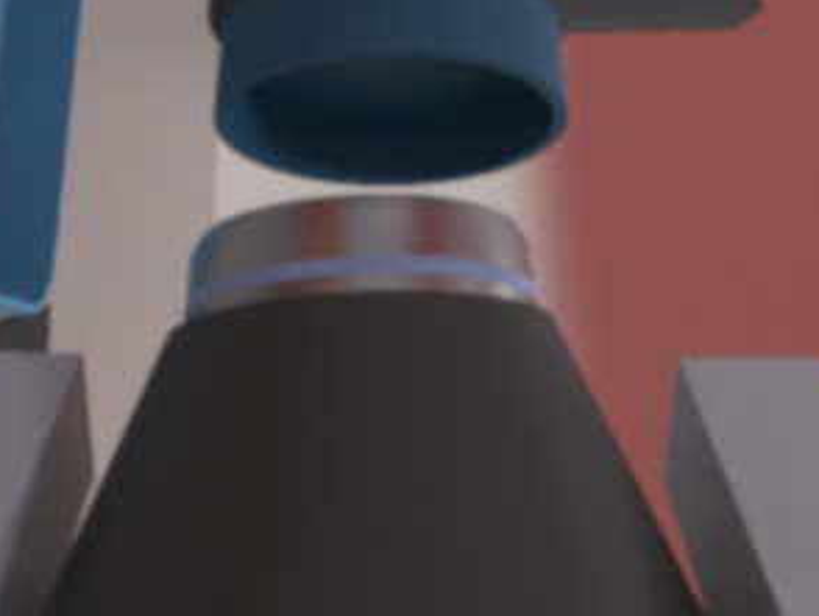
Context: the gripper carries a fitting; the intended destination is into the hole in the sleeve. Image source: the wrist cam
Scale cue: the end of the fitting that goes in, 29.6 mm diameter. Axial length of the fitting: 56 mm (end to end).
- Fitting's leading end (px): (360, 244)
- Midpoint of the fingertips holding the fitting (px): (382, 407)
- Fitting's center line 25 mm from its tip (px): (368, 583)
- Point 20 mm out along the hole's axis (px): (393, 363)
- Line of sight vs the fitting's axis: 74.7 degrees
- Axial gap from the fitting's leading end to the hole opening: 10 mm
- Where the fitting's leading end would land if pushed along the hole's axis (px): (361, 140)
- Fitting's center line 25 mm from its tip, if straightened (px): (357, 583)

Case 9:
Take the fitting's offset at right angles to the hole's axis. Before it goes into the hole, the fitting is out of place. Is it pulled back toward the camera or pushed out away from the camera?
Pushed out

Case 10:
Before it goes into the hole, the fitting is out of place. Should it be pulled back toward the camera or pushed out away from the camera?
Pulled back

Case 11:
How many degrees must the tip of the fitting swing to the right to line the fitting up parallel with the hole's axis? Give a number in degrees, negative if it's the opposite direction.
1.9

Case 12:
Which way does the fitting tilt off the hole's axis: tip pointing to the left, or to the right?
Left
